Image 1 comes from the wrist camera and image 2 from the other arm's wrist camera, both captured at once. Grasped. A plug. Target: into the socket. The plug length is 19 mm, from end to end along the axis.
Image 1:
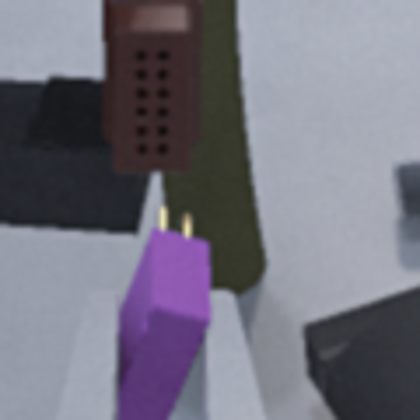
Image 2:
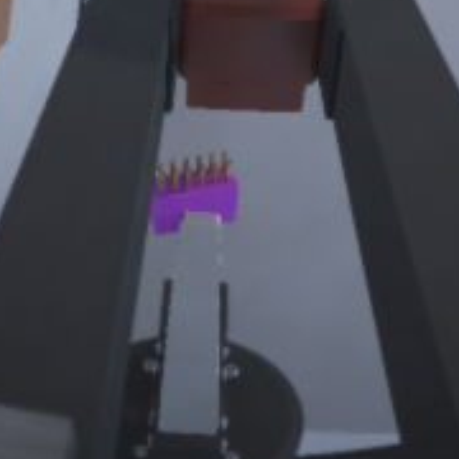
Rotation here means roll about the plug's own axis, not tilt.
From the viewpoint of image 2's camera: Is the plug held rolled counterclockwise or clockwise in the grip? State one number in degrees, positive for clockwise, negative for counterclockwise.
-18.9
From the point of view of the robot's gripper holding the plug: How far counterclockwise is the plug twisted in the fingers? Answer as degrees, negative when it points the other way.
-18.9
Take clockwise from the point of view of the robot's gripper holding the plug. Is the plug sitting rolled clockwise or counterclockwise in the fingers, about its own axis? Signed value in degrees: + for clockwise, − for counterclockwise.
18.9
